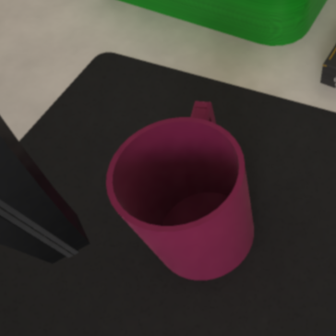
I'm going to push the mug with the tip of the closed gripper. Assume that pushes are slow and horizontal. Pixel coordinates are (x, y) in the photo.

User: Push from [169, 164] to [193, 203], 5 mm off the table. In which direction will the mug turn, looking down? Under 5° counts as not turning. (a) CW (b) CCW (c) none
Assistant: c

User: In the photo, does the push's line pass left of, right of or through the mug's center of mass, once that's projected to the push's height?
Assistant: Through it
